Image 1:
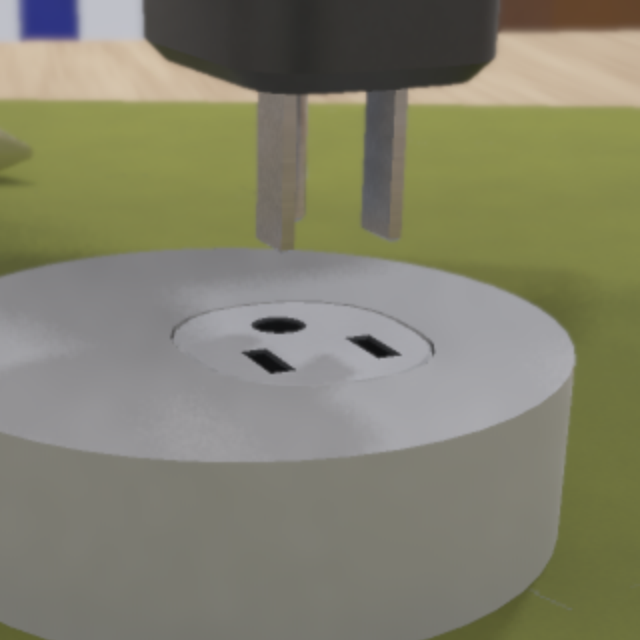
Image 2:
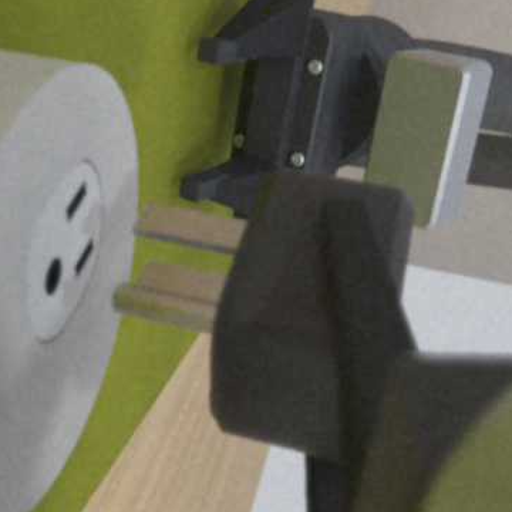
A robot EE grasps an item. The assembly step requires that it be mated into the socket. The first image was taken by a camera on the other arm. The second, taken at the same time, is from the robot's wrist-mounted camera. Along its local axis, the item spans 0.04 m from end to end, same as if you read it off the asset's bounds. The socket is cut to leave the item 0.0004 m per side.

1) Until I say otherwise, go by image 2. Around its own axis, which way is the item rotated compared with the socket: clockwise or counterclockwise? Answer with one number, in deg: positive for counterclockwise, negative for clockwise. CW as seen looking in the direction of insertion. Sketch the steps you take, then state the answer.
Across its tip, its midline runs from x=110, y=307 to x=146, y=234
Matched to the socket, that would run from x=110, y=307 to x=146, y=234
So it's rolled about 0°
=> 0

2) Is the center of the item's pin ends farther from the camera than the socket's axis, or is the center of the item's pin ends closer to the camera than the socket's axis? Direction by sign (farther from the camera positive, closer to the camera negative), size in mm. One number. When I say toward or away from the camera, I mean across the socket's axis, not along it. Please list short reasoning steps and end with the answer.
Image 2: tip at x=129, y=269, socket at x=68, y=251
Image 1: tip at x=307, y=230, socket at x=300, y=339
Let g be the gap along the axis, d the offset away from image 2's camera, and s the offset downward in image 2
s ≈ 0.8 mm
In image 2 it looks 9.7 mm out along the axis: 0.94 g + 0.35 d = 9.7
In image 1 it looks 12.0 mm out along the axis: 0.95 g - 0.29 d + 0.11 s = 12.0
Solving: g = 11.5 mm, d = -3.3 mm
=> -3.3
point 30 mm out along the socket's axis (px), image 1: x=307, y=62
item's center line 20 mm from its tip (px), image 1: x=311, y=42
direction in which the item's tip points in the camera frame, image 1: [0.00, 0.92, 0.40]
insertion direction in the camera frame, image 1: [0.00, 0.92, 0.40]
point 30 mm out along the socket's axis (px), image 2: x=249, y=289
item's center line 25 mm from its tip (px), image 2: x=289, y=303
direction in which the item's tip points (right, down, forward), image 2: [-0.96, -0.19, 0.22]
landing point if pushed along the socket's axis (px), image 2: x=60, y=254
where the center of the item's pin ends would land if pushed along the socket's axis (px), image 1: x=304, y=330
